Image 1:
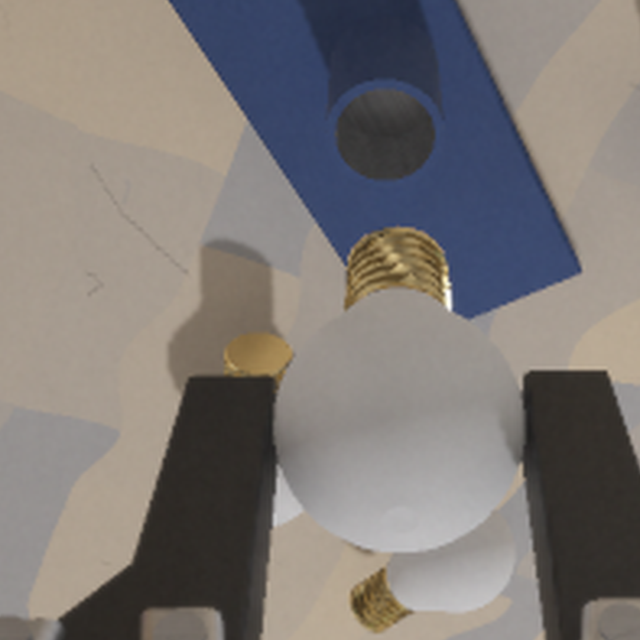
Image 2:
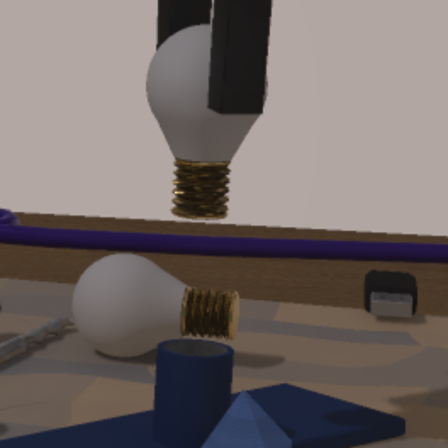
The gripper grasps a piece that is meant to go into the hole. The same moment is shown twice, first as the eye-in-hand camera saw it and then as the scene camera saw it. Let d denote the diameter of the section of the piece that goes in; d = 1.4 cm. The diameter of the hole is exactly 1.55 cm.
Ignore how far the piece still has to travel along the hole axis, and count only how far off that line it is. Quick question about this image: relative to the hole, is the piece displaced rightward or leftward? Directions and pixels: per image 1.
It's displaced rightward.
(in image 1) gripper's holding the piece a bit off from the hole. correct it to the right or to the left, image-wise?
to the left
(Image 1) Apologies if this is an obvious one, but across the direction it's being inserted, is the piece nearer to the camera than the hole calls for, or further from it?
further
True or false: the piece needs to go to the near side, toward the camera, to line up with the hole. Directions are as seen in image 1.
True
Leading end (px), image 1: (396, 268)
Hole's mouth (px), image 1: (385, 136)
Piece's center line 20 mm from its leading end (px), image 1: (398, 364)
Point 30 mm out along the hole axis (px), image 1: (387, 247)
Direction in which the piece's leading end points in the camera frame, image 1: [-0.03, -0.72, 0.70]
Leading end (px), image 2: (199, 214)
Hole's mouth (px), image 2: (195, 348)
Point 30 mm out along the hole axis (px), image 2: (202, 225)
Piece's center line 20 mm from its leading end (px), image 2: (204, 131)
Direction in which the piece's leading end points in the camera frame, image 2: [-0.04, 0.99, 0.15]
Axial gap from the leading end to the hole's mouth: 32.8 mm
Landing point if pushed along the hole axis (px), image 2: (191, 349)
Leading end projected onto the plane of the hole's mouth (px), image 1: (393, 144)
